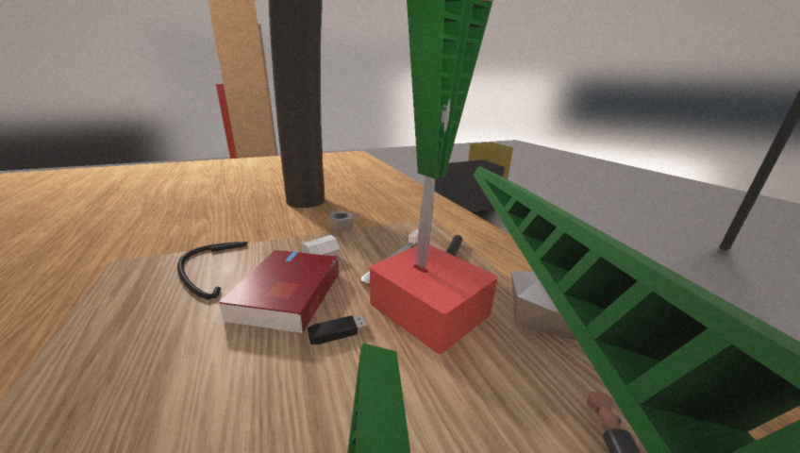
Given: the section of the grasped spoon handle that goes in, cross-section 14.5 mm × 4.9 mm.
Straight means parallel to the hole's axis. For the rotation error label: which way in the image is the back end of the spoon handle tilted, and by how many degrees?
Right, 2.1°
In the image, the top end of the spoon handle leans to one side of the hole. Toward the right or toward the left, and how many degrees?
Toward the right, 2.1°
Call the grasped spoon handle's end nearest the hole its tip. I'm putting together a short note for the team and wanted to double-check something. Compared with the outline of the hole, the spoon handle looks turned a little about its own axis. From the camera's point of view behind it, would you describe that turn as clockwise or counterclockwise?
Clockwise
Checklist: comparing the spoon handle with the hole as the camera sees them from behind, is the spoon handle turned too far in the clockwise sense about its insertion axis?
Yes
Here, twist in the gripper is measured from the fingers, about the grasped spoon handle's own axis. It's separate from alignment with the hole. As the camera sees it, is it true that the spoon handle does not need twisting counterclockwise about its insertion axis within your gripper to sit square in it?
No
